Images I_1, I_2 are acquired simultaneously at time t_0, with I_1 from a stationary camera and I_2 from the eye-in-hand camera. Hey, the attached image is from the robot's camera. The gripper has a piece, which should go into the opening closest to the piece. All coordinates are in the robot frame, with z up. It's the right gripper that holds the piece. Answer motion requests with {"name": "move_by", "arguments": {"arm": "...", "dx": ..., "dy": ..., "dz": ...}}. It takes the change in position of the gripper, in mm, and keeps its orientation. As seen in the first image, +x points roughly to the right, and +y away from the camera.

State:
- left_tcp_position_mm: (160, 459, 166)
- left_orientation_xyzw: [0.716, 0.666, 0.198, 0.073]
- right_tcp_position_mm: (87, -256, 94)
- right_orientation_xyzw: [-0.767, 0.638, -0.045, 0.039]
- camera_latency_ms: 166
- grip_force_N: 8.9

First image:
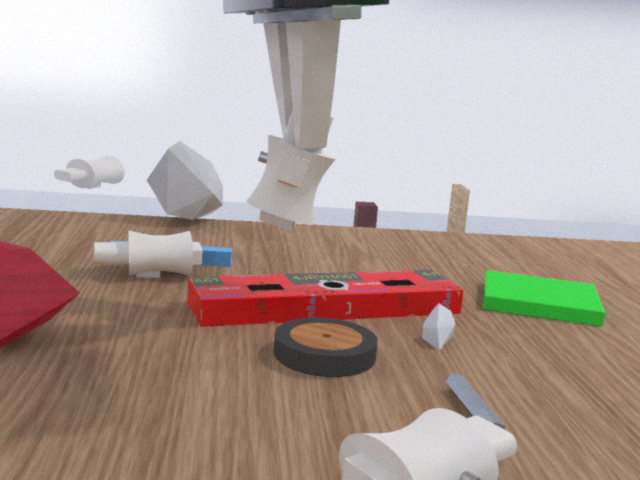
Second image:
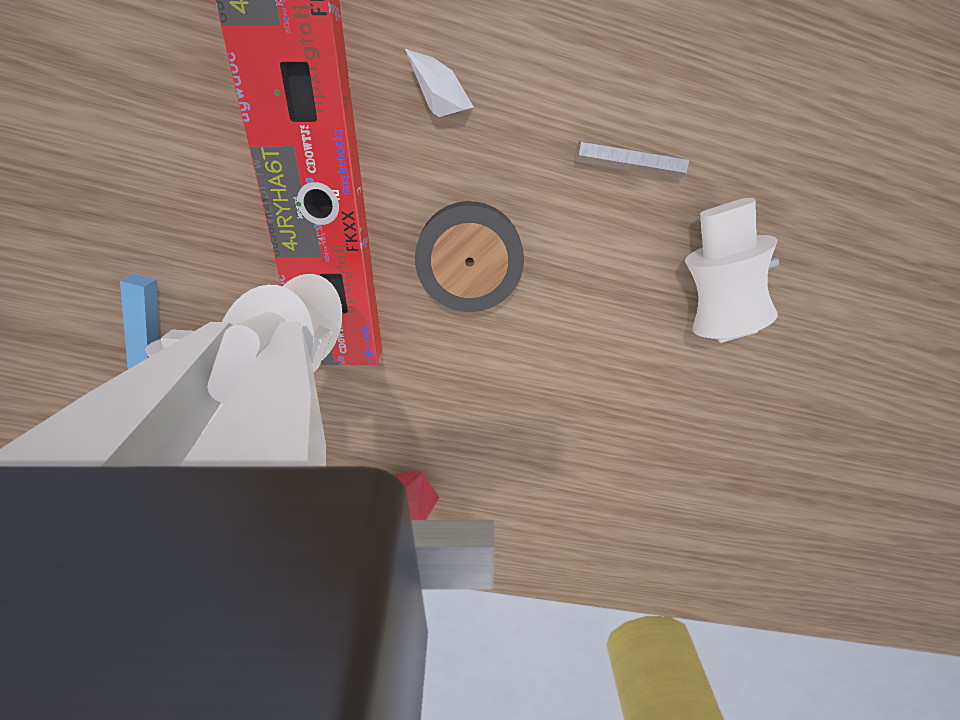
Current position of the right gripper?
(87, -256, 94)

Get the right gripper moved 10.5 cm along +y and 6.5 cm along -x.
{"name": "move_by", "arguments": {"arm": "right", "dx": -65, "dy": 105, "dz": 0}}
